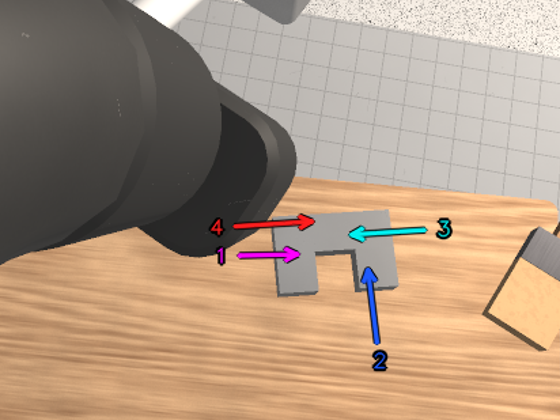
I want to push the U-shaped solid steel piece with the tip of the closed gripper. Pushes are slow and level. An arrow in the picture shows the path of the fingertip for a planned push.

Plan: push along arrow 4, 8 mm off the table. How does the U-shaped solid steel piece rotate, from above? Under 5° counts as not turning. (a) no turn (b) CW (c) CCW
b
